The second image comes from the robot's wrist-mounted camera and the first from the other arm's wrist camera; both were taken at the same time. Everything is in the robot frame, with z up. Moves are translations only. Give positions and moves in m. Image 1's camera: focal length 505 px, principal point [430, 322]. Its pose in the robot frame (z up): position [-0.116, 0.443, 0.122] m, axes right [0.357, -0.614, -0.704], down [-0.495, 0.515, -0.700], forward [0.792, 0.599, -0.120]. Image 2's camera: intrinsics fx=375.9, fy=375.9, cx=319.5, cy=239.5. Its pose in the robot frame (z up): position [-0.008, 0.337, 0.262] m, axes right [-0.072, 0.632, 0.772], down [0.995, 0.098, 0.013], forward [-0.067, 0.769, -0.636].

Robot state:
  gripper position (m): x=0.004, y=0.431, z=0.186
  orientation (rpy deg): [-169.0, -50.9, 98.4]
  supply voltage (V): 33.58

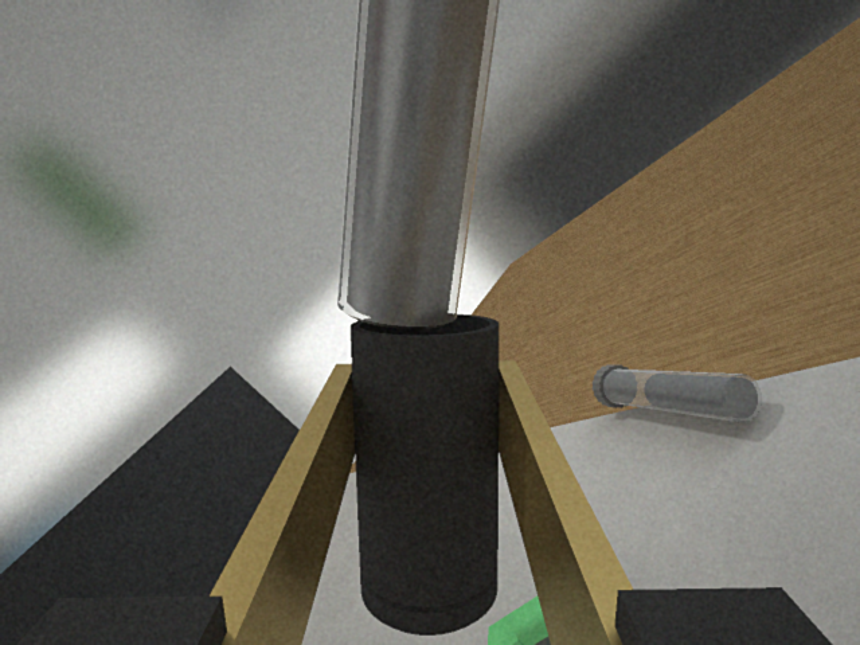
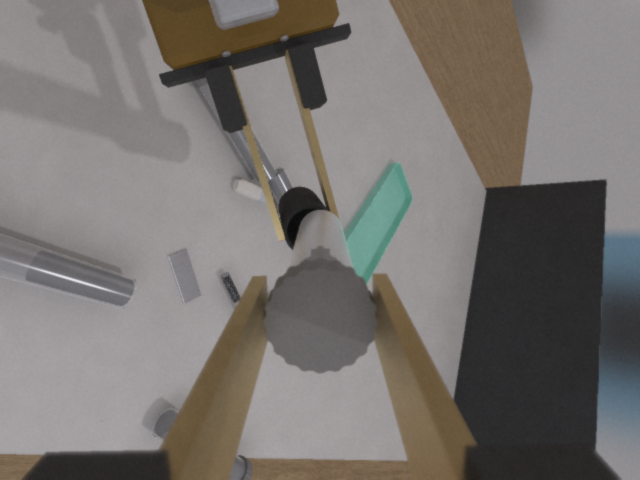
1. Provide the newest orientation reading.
[-169.0, -50.9, 98.4]
